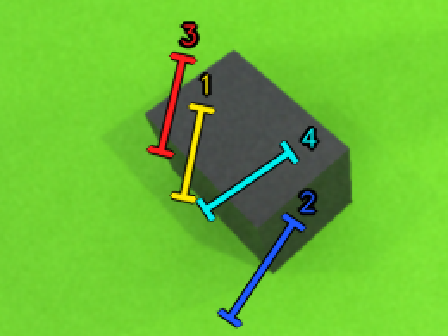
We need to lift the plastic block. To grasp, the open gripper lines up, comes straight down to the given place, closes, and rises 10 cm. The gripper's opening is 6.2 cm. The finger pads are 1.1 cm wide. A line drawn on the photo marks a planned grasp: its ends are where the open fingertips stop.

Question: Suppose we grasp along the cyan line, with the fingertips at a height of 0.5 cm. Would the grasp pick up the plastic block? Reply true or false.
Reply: false
